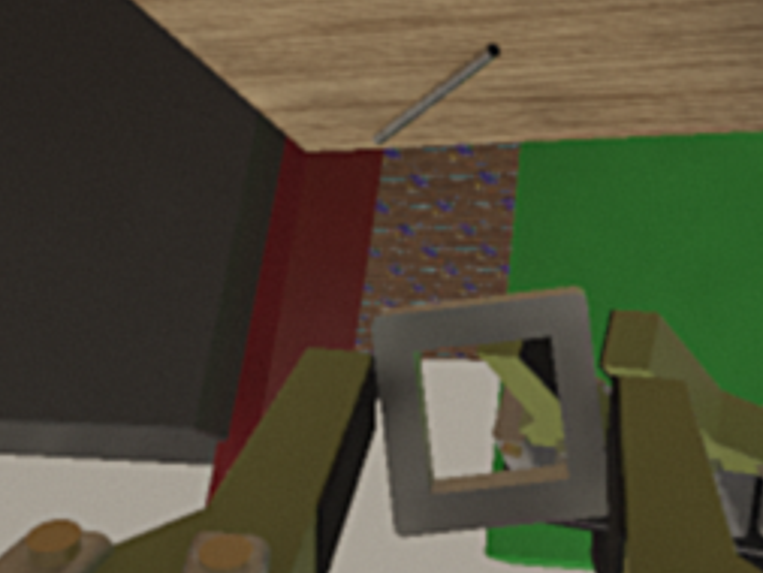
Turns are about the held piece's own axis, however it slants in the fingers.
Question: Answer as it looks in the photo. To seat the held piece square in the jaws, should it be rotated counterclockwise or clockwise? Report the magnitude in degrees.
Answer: clockwise, 11.1°

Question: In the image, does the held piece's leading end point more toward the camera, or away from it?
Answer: away

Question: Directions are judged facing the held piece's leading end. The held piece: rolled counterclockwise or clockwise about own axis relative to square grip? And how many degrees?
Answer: clockwise, 11.1°

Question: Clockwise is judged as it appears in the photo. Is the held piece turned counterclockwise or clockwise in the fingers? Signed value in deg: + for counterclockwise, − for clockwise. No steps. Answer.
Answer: 11.1

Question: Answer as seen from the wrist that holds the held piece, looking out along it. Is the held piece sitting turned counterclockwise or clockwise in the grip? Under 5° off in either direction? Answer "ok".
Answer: counterclockwise
